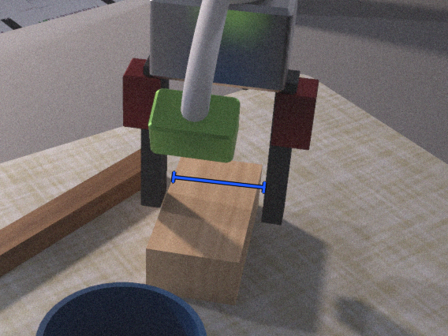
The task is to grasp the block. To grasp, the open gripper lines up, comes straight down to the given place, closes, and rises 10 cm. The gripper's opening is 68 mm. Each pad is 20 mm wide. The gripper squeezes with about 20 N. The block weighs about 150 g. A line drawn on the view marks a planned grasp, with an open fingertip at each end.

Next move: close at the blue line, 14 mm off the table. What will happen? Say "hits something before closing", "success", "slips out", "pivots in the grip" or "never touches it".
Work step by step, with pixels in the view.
Open fingertips: (173, 177) and (264, 187)
Way in: clear.
The fingers overlap it by 23 mm from their tips.
Width at the pads: 58 mm
Once gripped, the pads press on it head-on.
Weight: about 150 g
Center of mass: (206, 225), 55 mm horizontally from the middle of where it's gripped
The pads can hold that.
Answer: success
